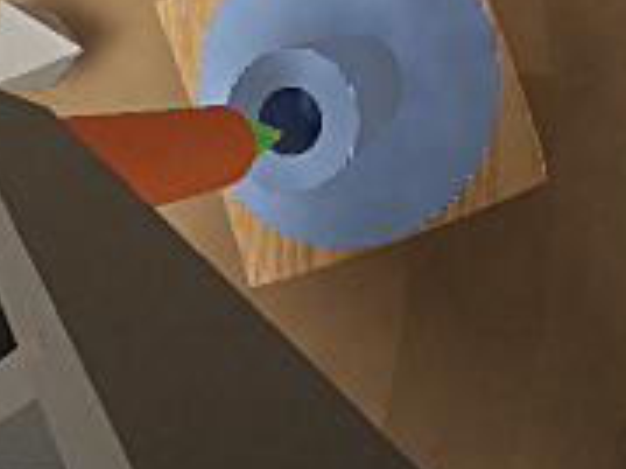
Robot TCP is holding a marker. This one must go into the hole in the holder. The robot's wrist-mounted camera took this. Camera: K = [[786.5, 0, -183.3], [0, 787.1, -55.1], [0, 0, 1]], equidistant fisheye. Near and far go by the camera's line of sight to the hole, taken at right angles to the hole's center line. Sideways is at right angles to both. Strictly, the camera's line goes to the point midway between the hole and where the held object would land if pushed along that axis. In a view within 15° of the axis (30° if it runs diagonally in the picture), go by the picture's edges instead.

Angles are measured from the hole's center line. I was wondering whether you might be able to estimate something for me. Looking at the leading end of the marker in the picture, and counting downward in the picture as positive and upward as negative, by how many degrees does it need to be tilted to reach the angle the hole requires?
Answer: -6°
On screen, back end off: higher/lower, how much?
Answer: Higher, 6°
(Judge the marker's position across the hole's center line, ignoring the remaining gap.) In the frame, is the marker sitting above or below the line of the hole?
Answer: Below
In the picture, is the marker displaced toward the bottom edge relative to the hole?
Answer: Yes
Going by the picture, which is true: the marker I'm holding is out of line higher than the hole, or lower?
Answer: lower
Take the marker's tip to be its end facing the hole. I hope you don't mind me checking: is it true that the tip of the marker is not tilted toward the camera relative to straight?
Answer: No
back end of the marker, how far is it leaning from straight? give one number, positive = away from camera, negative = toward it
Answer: +2°
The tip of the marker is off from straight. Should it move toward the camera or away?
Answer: away
